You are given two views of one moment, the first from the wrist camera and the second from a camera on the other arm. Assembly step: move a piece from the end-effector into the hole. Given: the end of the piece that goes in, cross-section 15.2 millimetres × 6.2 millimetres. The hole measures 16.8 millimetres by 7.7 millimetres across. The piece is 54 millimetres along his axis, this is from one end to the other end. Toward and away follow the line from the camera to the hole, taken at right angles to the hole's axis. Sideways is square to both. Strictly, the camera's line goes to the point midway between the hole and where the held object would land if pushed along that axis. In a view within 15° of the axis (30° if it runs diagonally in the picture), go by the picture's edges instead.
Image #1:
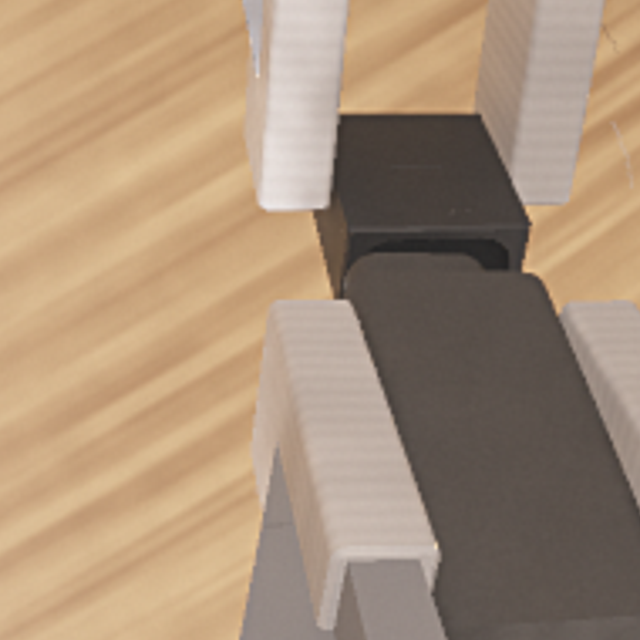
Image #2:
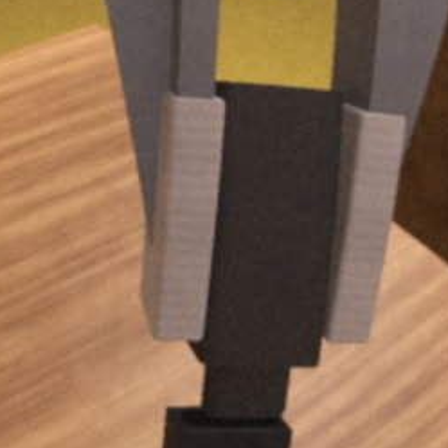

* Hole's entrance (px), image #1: (434, 270)
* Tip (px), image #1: (414, 275)
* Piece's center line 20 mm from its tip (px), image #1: (453, 401)
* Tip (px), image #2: (242, 412)
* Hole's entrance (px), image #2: (228, 416)
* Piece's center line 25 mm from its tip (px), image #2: (257, 269)
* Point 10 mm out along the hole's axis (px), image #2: (234, 361)
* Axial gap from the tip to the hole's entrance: 1 mm
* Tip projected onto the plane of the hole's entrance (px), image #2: (242, 416)
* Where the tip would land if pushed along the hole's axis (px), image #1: (412, 270)
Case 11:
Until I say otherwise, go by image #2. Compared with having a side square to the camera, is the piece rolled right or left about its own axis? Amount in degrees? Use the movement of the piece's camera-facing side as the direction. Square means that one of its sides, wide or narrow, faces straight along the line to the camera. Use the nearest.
17° right
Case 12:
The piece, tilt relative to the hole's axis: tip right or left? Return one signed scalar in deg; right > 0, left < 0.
0
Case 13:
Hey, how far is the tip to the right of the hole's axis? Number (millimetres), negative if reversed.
2
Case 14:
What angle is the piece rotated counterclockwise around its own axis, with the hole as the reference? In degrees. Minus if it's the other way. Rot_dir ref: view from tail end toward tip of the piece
-2
